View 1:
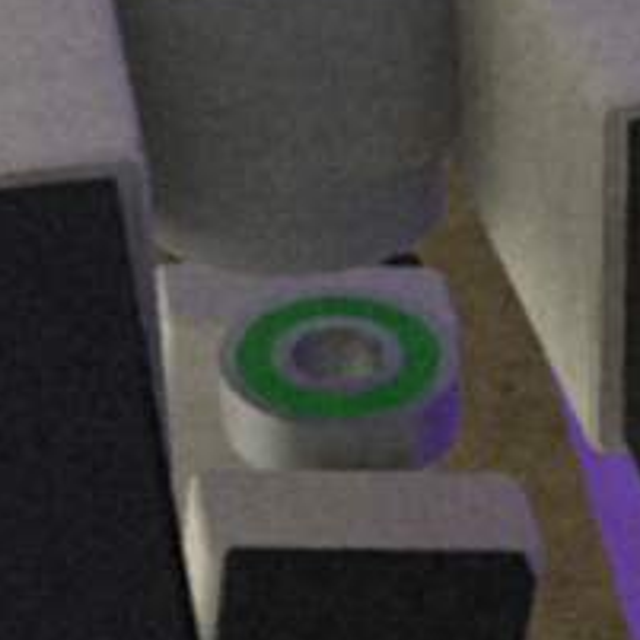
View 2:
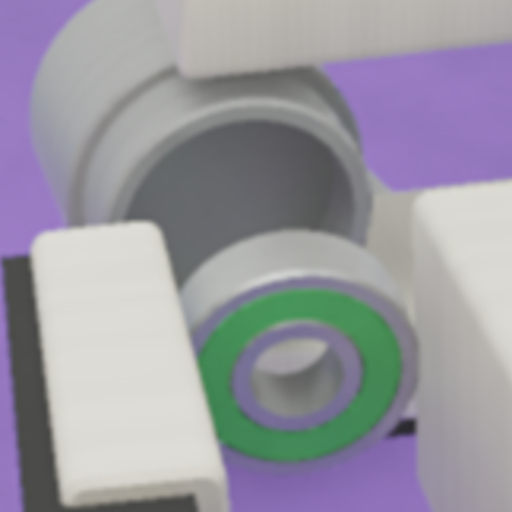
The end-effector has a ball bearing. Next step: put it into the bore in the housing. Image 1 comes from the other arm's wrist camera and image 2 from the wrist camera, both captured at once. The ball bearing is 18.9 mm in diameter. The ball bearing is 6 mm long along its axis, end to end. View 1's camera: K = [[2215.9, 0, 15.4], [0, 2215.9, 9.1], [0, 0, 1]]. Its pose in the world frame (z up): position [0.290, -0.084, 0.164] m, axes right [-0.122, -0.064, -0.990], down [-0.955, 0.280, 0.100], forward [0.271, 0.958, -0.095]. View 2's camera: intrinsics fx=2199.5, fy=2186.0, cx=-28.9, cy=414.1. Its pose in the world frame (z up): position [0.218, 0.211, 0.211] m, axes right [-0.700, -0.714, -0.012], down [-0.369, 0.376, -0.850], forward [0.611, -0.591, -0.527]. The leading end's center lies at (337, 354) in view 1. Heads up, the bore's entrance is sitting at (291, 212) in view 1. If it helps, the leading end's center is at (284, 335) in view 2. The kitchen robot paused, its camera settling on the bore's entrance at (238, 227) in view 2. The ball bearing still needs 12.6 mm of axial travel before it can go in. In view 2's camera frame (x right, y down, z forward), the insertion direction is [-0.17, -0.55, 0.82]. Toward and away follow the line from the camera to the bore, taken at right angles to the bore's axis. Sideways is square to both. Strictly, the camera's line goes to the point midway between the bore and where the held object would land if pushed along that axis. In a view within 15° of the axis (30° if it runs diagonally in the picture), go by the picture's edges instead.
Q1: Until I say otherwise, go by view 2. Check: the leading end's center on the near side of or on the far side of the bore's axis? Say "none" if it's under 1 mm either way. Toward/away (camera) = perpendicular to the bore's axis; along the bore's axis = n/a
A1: far side

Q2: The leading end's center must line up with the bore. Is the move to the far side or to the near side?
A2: near side

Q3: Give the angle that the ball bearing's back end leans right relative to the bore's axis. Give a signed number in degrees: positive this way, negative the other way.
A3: -7

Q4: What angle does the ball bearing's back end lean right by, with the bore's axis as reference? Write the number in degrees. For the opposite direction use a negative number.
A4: -7

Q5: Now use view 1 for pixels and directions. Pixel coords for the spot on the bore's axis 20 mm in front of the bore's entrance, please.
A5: (306, 438)

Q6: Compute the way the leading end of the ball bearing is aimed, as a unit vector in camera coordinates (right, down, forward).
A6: [-0.09, -0.89, -0.45]

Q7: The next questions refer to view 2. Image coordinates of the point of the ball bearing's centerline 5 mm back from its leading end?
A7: (294, 370)

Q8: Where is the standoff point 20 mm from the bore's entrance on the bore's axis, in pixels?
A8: (309, 355)

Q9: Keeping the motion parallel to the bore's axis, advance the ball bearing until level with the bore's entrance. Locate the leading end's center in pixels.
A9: (242, 256)

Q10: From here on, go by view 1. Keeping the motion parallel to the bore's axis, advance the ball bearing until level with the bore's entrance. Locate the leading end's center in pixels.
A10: (328, 209)
